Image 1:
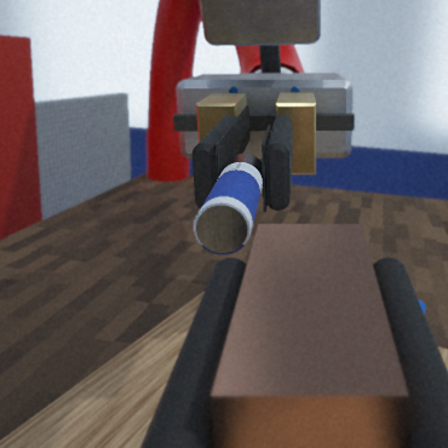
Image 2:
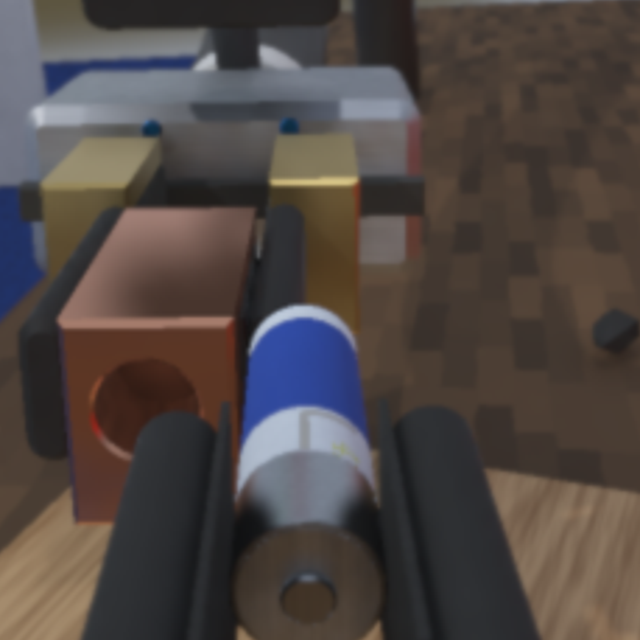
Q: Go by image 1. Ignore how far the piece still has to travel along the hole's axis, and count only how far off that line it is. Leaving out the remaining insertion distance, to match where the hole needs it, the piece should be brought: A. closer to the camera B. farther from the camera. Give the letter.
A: B
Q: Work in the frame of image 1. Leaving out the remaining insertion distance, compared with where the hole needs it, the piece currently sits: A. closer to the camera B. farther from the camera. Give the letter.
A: A
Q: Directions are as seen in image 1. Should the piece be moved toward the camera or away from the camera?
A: away from the camera
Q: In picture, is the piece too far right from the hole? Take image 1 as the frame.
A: No
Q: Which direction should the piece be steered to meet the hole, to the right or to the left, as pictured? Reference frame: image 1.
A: It should be steered to the right.
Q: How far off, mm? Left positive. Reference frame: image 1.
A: 24.0 mm
